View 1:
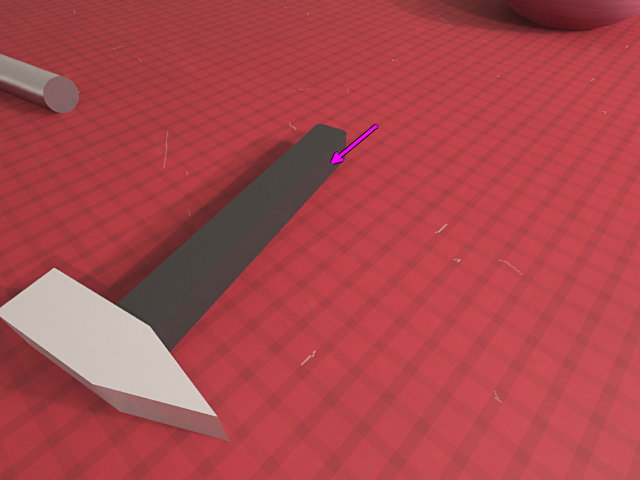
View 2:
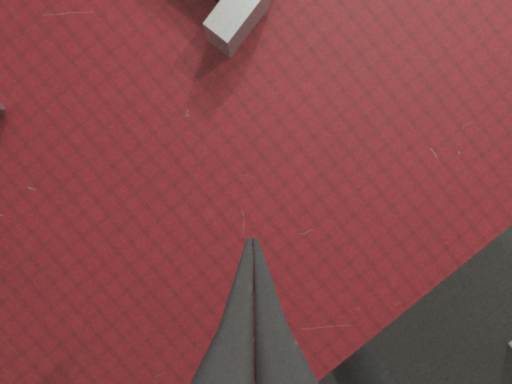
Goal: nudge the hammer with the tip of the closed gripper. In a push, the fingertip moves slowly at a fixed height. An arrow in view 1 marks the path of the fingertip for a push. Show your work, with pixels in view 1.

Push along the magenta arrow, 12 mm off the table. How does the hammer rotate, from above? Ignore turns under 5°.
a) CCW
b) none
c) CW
Center of mass: [126, 331]
Path: [375, 126] to [333, 161]
Looking along the push, its line passes 1 mm left of the center of mass.
That leaves almost no lever to turn it.
Answer: b
